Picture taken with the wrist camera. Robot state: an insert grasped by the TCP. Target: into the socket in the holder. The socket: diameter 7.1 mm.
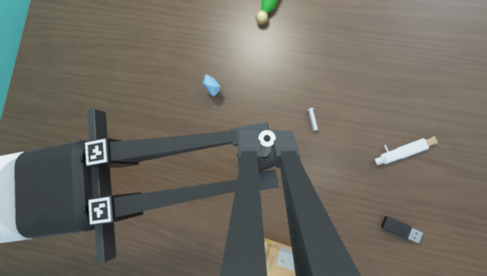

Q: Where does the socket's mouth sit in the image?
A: [263, 152]
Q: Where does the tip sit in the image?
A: [264, 152]
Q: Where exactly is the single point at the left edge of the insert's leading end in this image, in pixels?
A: [258, 152]
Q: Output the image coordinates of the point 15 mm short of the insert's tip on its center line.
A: [265, 144]
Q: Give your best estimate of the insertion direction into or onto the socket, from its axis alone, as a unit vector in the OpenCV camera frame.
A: [-0.20, 0.26, 0.94]
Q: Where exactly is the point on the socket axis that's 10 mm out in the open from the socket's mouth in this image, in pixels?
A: [268, 148]
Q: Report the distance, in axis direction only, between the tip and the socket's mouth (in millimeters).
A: 0.8
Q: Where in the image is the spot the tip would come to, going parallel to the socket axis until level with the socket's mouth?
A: [263, 152]
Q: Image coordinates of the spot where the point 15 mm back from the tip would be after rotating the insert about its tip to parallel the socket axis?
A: [271, 146]
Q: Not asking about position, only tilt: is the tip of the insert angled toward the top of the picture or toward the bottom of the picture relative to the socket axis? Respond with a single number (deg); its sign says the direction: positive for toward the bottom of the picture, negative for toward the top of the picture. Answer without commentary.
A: 3
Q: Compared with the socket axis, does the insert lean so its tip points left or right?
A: Right
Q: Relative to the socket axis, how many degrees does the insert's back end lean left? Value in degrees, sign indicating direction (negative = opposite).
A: 12
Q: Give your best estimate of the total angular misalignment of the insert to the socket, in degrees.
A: 13
